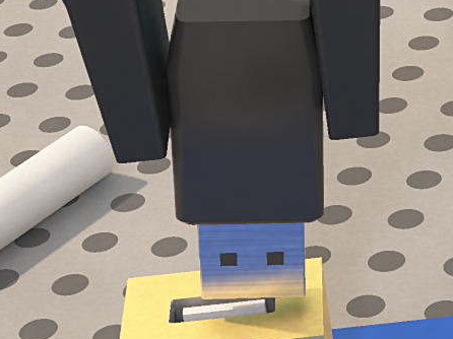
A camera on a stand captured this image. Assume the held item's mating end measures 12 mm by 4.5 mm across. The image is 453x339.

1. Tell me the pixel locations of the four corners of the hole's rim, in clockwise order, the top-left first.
(170, 299), (275, 288), (275, 312), (168, 323)
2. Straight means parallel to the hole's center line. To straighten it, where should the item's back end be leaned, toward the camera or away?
It should be leaned away from the camera.
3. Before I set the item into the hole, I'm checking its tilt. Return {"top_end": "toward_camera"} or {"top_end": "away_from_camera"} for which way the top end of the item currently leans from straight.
{"top_end": "toward_camera"}
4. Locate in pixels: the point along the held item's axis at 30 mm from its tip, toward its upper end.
(245, 62)
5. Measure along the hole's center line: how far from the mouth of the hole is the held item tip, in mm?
2.0 mm
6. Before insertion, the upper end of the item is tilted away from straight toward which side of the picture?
Right
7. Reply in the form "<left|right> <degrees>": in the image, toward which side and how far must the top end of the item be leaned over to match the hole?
left 5.8
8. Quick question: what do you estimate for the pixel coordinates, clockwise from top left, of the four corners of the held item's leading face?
(202, 277), (305, 275), (305, 298), (200, 300)
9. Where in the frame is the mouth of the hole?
(222, 305)
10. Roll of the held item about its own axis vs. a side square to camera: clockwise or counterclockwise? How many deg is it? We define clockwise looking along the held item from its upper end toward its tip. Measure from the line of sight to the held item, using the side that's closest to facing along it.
clockwise, 2.1°
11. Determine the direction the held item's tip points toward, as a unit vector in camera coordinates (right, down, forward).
[-0.01, 0.86, 0.51]
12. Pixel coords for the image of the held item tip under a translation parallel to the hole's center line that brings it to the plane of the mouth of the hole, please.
(256, 302)
